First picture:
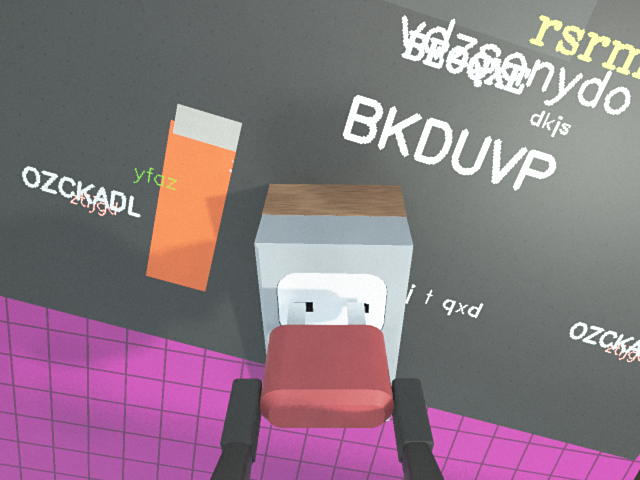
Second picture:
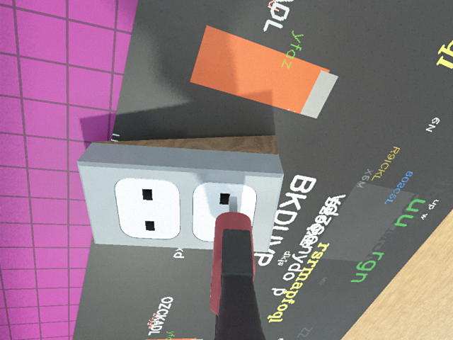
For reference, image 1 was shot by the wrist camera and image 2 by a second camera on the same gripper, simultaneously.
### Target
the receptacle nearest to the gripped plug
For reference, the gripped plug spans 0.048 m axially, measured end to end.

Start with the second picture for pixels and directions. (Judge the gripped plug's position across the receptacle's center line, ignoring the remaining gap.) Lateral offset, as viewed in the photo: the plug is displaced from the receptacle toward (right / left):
Right

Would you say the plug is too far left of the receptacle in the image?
No

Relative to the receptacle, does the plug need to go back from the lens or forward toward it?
Back from the lens, 1.7 mm.

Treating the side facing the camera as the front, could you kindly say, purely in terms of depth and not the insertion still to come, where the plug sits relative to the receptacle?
In front of it

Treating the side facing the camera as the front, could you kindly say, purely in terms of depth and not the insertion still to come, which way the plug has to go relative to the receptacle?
Toward the back
